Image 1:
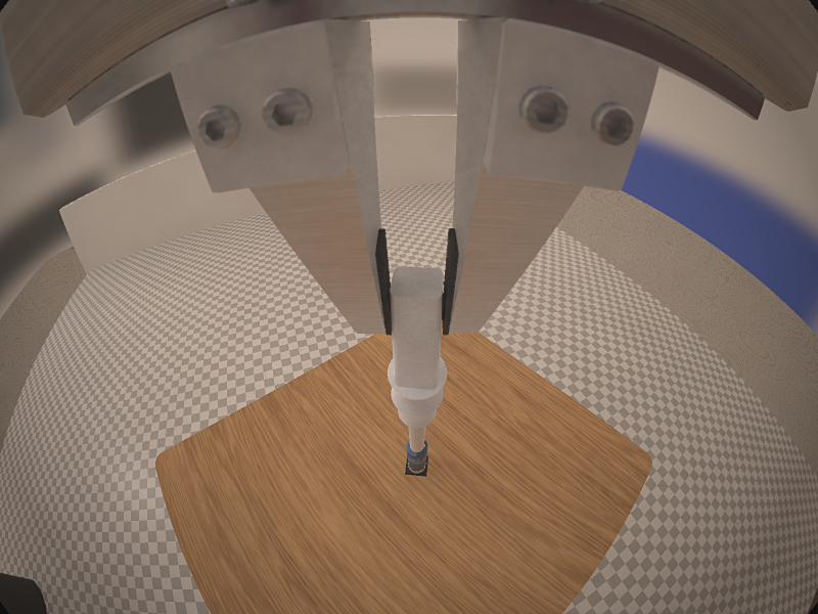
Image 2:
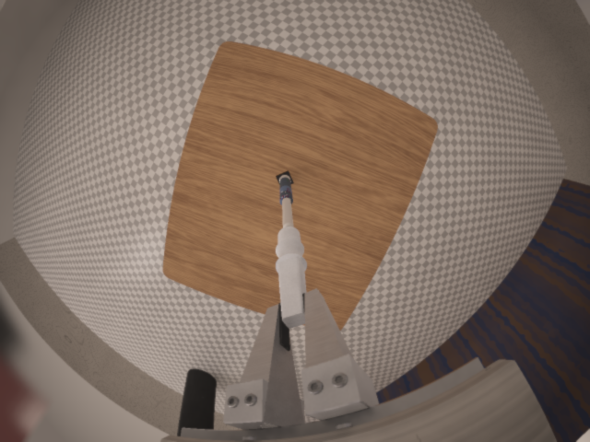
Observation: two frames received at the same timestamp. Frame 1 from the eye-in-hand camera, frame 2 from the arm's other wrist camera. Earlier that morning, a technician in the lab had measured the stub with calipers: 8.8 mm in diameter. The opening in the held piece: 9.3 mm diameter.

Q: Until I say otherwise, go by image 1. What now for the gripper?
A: It's lined up and straight, so push it straight on.
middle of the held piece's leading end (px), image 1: (417, 410)
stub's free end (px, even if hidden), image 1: (417, 418)
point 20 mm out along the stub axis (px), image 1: (417, 402)
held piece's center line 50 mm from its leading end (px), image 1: (417, 350)
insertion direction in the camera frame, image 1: [0.02, 0.63, 0.78]
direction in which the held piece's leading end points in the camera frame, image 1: [0.02, 0.63, 0.78]
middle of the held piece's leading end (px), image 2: (288, 235)
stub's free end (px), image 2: (288, 228)
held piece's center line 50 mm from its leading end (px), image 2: (292, 281)
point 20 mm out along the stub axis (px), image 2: (289, 242)
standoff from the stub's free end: 11.1 mm
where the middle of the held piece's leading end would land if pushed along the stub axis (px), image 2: (288, 228)
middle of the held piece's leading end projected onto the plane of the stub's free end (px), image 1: (417, 418)
